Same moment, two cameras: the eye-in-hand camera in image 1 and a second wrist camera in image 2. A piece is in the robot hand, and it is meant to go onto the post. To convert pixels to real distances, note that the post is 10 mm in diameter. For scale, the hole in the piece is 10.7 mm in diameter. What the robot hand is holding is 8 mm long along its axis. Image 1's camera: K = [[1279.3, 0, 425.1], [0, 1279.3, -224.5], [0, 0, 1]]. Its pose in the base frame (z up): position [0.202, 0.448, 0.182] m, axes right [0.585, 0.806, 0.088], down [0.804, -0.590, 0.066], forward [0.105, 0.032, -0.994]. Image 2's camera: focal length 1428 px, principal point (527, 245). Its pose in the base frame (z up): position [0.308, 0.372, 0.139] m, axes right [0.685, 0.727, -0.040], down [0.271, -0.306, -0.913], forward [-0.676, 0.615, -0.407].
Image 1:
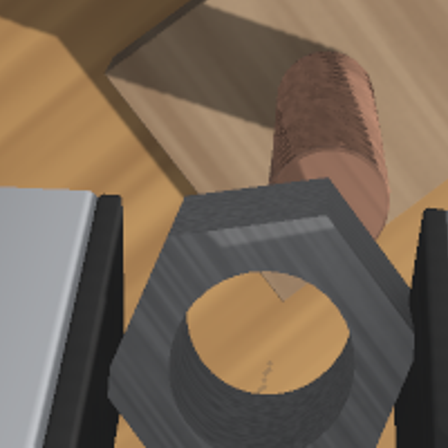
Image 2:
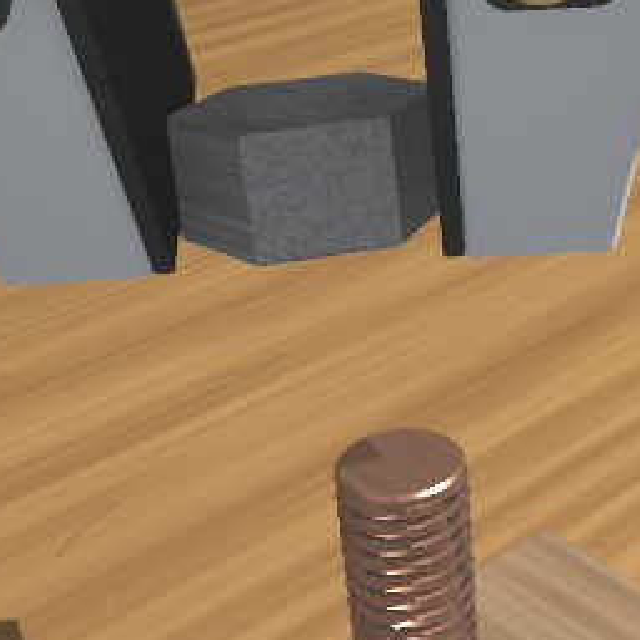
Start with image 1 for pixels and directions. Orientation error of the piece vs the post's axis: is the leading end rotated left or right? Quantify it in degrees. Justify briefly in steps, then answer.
Leading end at (270, 309)
10 mm back along its center line: (260, 376)
If it were straight, that would be at (264, 394)
The difference has a component of 4.7 px left
At about 17.75 px/mm, that's 4.7 / 17.75 = 0.3 mm
Its back end leans asin(0.3 / 10) = 2° that way, so its leading end points right
Answer: right, 2°
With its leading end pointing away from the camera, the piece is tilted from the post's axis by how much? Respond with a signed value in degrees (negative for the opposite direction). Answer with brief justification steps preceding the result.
If it were straight, the piece would be seen about 26° from end-on
It's seen about 20° from end-on
Its back end leans 26 - 20 = 6° closer to the camera, so its leading end points farther from the camera
Answer: 6
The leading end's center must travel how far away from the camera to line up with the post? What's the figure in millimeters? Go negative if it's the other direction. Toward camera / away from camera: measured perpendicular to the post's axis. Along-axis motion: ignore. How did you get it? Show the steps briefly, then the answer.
Image 1: leading end at (270, 309), post at (329, 206)
Image 2: leading end at (319, 222), post at (400, 460)
Let g be the gap along the axis, d the offset away from image 1's camera, and s the offset to the right in image 1
s ≈ -4.0 mm
In image 1 it looks 6.1 mm out along the axis: 0.38 g + 0.92 d + 0.05 s = 6.1
In image 2 it looks 16.5 mm out along the axis: 0.85 g - 0.53 d - 0.01 s = 16.5
Solving: g = 18.8 mm, d = -0.9 mm
Answer: 0.9
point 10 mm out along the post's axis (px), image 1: (331, 262)
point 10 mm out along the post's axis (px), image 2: (389, 339)
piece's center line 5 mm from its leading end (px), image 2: (310, 151)
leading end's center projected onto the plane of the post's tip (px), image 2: (345, 458)
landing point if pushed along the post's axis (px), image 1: (278, 195)
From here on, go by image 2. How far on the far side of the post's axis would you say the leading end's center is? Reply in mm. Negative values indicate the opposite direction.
1.2
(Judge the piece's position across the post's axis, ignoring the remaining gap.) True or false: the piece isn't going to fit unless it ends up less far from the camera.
True
